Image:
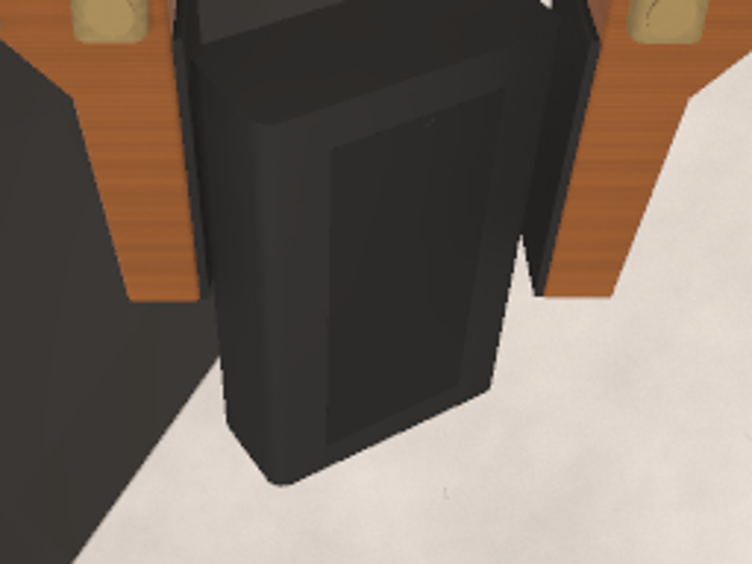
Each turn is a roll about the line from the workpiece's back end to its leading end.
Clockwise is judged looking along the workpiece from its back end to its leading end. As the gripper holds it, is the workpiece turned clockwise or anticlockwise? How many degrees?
30.3° anticlockwise
